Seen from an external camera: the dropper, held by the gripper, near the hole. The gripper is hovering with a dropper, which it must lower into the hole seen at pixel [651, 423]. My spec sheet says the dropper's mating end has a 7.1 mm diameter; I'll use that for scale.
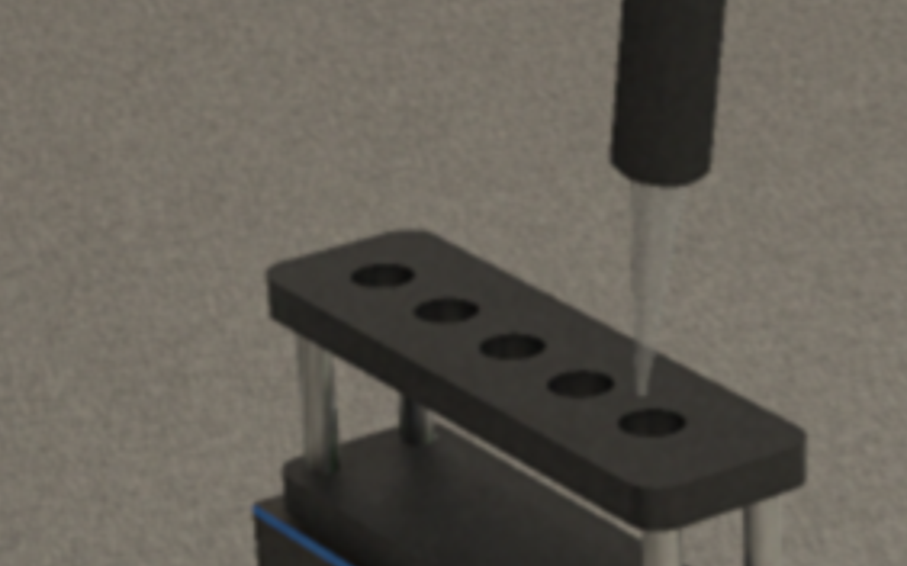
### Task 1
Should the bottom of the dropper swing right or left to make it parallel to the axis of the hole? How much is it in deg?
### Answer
6° right
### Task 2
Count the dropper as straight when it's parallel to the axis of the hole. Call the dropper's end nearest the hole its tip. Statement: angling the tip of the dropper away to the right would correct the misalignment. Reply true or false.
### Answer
true
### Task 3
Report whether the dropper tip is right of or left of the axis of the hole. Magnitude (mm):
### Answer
1.2 mm left
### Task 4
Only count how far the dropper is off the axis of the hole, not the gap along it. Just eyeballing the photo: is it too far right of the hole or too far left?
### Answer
It's too far left.
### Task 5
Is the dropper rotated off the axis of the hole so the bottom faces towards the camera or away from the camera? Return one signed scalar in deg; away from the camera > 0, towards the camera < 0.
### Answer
1
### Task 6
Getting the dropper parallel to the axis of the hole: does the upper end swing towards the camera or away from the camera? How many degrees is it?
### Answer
1° away
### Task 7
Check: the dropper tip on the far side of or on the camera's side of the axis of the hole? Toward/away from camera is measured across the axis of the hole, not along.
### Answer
camera's side
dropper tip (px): (640, 393)
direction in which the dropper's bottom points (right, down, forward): [-0.13, 0.86, 0.49]
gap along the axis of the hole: 9.1 mm
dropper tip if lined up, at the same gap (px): (649, 356)
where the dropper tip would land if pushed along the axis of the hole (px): (643, 460)
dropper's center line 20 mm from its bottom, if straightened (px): (635, 242)
